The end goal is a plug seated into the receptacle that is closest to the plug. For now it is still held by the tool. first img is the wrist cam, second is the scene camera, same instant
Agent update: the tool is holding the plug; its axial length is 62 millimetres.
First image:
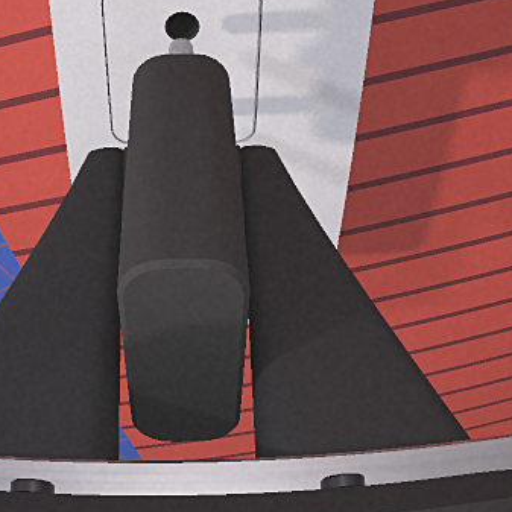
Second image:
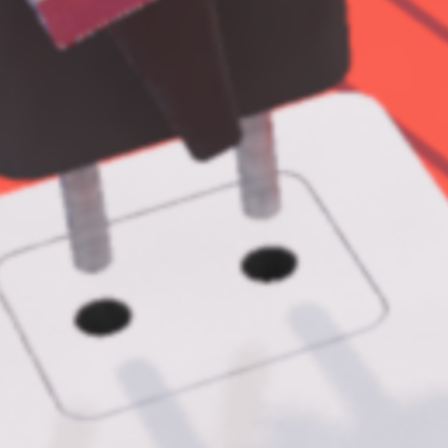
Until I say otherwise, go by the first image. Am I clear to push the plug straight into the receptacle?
Yes. It's lined up and straight, so slide it straight in.
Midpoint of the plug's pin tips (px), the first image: (181, 90)
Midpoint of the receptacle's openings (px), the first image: (182, 69)
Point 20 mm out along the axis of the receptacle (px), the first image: (183, 133)
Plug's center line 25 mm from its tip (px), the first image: (182, 180)
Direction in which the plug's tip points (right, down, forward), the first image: [-0.01, -0.56, 0.83]
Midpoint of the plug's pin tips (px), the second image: (178, 237)
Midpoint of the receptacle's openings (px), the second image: (186, 290)
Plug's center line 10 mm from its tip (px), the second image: (168, 162)
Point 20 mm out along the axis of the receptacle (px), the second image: (166, 143)
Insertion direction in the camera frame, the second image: [0.07, 0.71, 0.71]
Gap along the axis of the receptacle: 7.2 mm
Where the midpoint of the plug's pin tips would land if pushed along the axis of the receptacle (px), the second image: (185, 289)
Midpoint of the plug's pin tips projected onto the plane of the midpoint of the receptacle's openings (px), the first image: (181, 69)
